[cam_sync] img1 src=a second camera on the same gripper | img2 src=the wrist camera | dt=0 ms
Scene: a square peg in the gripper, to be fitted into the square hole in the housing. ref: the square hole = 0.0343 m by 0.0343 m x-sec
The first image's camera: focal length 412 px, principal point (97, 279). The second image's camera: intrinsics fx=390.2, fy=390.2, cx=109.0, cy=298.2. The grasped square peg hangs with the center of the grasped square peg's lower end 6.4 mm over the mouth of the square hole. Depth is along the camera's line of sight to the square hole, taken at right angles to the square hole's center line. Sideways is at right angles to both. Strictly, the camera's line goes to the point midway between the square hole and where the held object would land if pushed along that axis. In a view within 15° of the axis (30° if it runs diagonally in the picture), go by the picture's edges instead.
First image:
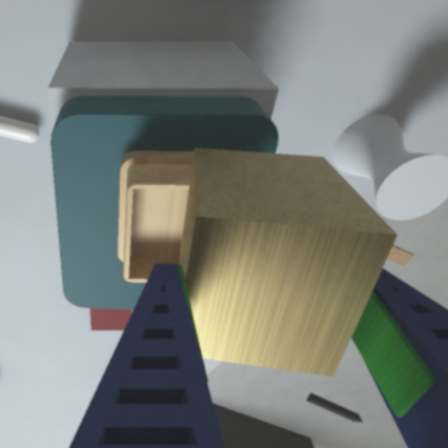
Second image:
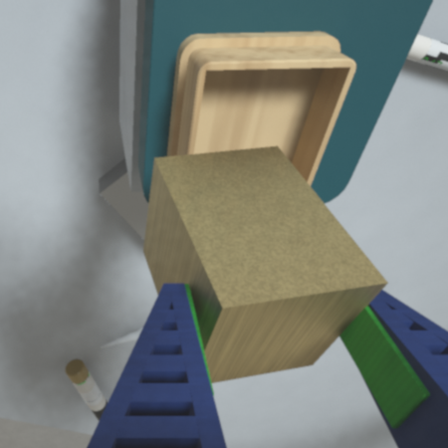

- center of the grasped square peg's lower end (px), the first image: (244, 210)
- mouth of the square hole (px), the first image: (185, 238)
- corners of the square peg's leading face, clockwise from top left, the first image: (194, 148), (323, 156), (289, 265), (179, 254)
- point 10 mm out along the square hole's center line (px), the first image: (189, 257)
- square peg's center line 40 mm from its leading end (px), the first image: (265, 287)
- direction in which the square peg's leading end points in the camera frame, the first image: [0.19, -0.53, 0.83]
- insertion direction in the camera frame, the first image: [0.04, -0.65, 0.76]
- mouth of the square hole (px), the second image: (259, 141)
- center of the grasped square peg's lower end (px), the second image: (203, 203)
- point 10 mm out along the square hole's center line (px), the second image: (272, 158)
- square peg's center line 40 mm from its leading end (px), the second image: (264, 320)
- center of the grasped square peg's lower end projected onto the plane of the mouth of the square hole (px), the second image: (198, 192)
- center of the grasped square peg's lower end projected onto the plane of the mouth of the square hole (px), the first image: (239, 198)
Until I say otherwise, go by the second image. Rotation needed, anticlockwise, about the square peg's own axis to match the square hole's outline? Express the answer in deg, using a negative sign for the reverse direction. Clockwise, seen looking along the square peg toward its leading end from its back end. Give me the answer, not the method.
1
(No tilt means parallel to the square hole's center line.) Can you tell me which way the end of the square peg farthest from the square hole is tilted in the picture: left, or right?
Right
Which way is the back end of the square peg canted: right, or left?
It's canted right.
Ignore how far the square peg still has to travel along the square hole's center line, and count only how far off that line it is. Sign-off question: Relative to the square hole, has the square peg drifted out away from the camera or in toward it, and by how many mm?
Out away from the camera, 3.5 mm
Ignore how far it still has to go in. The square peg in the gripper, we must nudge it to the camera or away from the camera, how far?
To the camera, 3.5 mm.
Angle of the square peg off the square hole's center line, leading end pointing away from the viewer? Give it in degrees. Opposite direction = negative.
-11
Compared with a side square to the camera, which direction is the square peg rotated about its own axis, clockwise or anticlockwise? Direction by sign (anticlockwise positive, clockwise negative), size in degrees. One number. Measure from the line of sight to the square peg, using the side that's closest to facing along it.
-32
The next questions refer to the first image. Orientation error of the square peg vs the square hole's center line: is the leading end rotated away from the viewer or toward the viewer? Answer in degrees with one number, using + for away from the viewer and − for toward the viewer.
11
